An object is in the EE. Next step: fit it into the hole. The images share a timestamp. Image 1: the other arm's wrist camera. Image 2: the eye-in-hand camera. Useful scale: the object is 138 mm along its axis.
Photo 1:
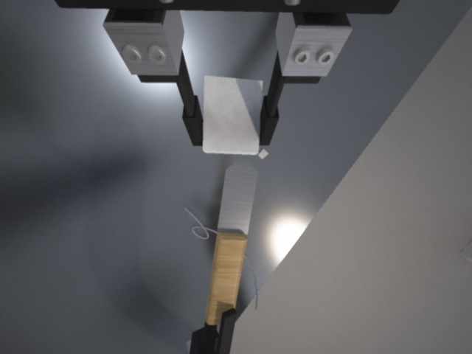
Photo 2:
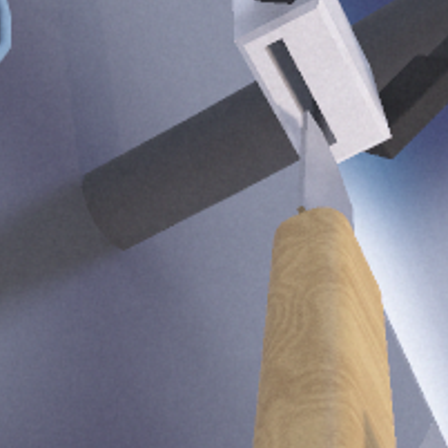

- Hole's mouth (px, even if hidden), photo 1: (228, 153)
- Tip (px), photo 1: (243, 160)
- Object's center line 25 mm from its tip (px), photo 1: (238, 193)
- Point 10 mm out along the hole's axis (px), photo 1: (227, 166)
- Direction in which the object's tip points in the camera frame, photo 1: [0.15, -0.98, -0.15]
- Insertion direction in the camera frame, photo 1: [0.05, -0.99, -0.13]
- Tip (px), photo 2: (328, 148)
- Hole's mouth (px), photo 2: (301, 95)
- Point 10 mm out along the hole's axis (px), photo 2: (304, 114)
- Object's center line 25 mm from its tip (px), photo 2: (328, 192)
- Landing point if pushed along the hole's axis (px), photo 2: (326, 138)
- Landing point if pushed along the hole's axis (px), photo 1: (244, 153)
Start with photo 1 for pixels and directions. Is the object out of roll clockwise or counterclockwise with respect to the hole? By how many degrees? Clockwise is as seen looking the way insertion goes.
2.8° clockwise
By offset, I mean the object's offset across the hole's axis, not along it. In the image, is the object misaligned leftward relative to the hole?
No
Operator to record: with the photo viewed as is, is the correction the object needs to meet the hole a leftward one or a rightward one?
Leftward
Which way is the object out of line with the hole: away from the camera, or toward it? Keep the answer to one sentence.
It is out of line away from the camera.
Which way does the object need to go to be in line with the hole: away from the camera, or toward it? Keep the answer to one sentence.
It needs to go toward the camera.
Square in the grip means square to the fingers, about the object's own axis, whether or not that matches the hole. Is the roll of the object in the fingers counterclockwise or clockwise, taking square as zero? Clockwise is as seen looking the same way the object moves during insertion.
Counterclockwise
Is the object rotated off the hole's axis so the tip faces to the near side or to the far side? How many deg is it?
1.4° to the near side
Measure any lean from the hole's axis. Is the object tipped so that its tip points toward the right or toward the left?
Its tip points toward the right.
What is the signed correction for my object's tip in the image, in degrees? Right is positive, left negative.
-6.1°
